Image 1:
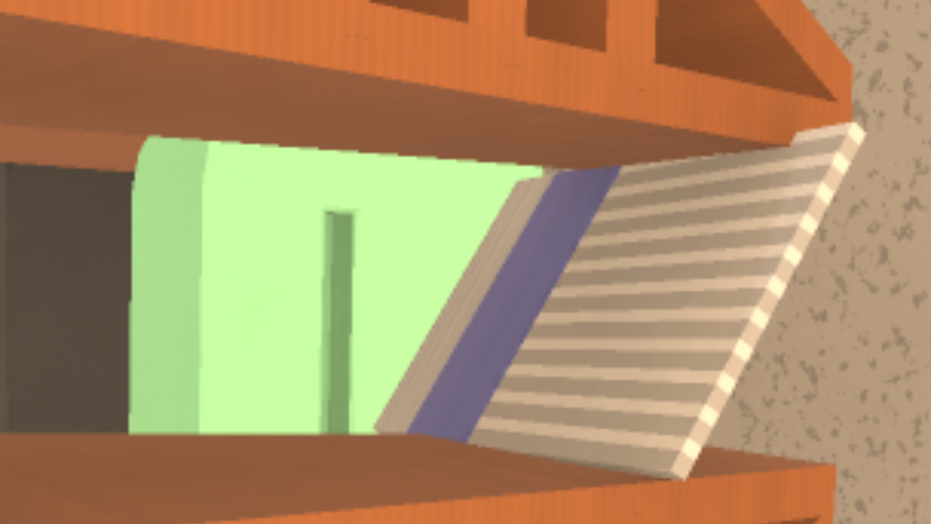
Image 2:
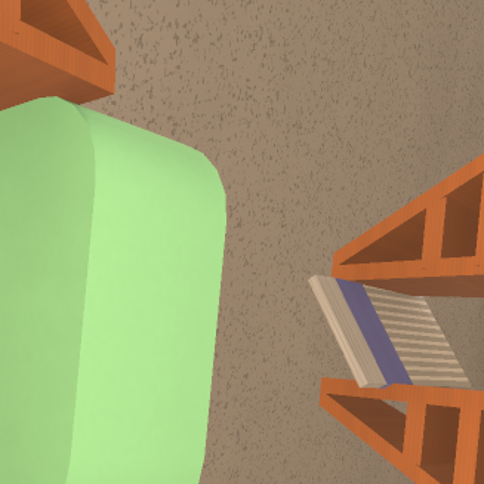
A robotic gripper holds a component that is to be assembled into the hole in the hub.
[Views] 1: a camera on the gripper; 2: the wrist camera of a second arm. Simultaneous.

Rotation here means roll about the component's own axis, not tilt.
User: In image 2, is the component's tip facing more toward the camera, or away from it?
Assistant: Toward
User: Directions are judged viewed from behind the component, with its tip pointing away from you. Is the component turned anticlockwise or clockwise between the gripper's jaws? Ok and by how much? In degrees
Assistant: Clockwise, 31°
